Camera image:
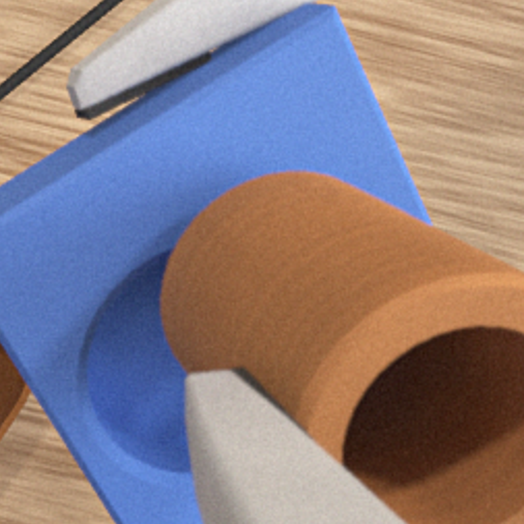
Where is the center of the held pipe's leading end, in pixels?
(279, 291)

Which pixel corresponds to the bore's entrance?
(208, 369)

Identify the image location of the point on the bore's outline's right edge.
(325, 366)

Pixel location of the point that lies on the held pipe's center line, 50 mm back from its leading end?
(448, 430)

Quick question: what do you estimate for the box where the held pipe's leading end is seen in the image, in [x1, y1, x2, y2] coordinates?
[160, 171, 397, 402]

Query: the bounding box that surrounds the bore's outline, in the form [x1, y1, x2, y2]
[90, 251, 326, 478]

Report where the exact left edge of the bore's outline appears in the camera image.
(90, 372)

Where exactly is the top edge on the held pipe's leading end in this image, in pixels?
(295, 170)

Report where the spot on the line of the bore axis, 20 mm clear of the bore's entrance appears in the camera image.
(252, 416)

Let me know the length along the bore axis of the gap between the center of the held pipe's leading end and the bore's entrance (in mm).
6.3 mm

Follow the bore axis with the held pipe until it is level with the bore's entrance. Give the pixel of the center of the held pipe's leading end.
(264, 280)

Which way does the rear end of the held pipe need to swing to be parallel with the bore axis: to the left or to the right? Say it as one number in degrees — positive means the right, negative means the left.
0

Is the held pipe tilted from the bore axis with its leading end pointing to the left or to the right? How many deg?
0 deg

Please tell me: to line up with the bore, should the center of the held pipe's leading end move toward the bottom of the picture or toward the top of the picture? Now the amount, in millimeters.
Down, 14.0 mm

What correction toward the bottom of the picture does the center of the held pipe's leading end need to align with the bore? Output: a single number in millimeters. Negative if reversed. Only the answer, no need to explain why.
14.0

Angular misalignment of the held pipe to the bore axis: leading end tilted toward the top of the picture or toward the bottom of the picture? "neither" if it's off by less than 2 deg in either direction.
neither

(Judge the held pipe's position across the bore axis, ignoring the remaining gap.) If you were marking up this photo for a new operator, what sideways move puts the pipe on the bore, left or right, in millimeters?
Left, 7.2 mm

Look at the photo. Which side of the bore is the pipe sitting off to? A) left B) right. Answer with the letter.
B
